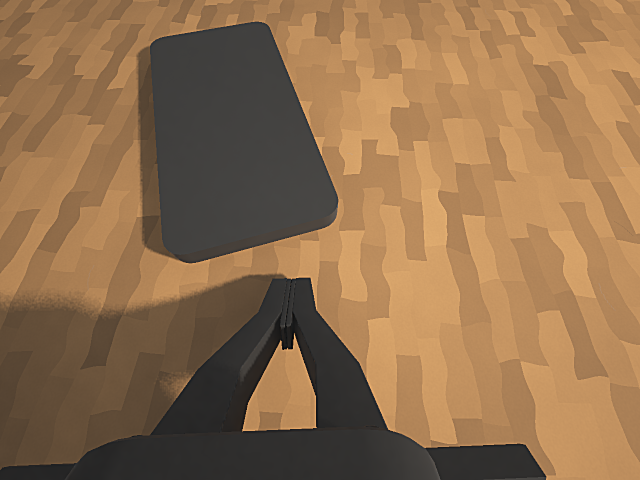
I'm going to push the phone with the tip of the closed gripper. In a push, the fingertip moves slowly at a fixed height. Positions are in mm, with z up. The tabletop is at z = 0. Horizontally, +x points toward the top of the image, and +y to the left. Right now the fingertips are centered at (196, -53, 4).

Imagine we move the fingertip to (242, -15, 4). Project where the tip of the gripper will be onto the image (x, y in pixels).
(215, 192)

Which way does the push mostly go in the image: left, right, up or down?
up

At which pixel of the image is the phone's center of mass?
(230, 116)

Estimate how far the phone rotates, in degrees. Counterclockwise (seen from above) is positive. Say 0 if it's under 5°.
-11

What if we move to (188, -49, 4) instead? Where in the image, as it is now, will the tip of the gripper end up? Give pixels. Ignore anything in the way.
(280, 307)
